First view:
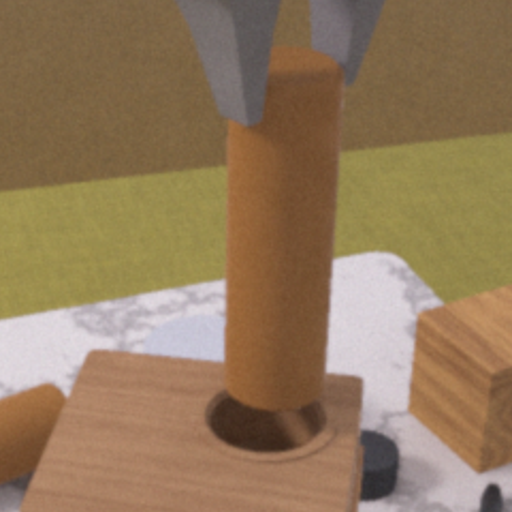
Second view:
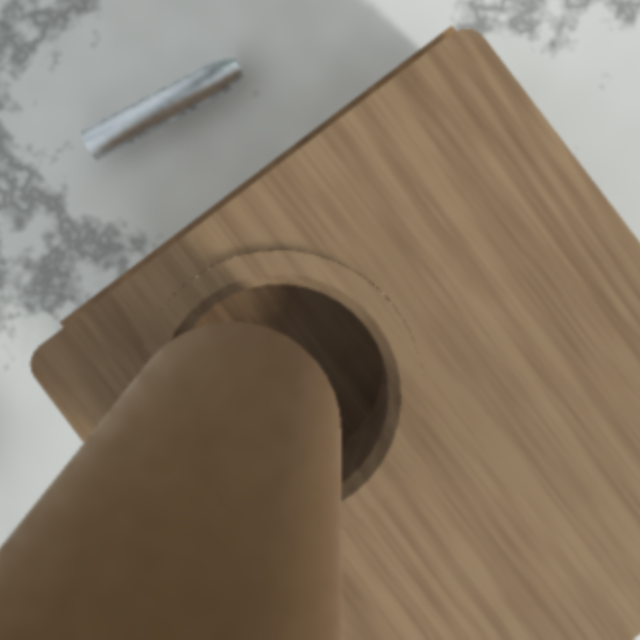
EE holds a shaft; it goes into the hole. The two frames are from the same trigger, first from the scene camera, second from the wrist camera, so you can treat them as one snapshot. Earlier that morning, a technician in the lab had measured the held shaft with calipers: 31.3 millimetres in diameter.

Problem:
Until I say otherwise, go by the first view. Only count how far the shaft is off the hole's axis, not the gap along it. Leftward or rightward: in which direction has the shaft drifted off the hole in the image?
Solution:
Rightward

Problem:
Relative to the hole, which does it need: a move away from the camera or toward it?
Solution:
toward
